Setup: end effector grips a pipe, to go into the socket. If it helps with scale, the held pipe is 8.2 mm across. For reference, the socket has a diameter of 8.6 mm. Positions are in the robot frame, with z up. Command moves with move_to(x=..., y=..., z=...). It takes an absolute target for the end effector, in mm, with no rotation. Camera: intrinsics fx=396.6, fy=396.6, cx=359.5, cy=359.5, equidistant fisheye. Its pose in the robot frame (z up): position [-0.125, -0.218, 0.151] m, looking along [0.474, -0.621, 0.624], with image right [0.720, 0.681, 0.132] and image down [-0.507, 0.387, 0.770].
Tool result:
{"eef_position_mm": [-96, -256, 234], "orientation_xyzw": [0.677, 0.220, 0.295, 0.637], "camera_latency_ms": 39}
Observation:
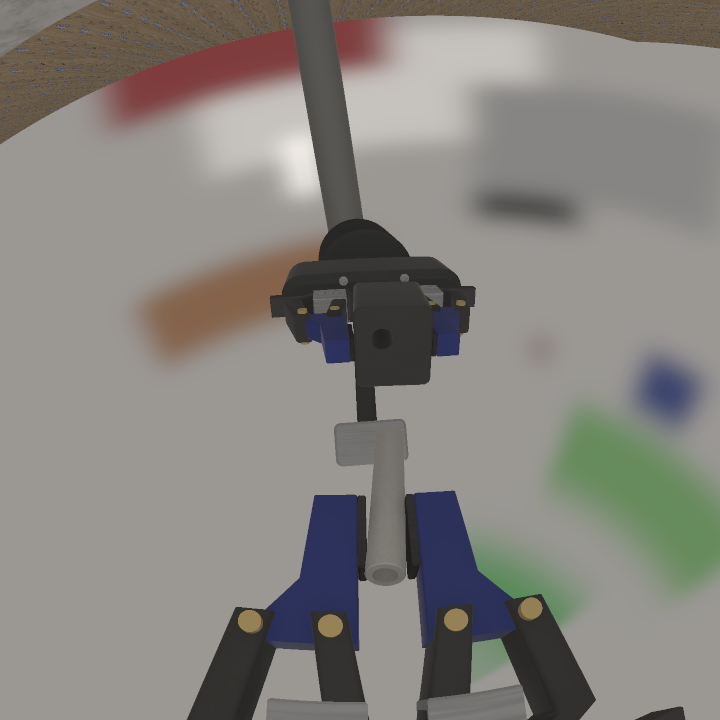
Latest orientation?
[0.677, 0.220, 0.295, 0.637]
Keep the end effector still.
move_to(x=-96, y=-256, z=234)
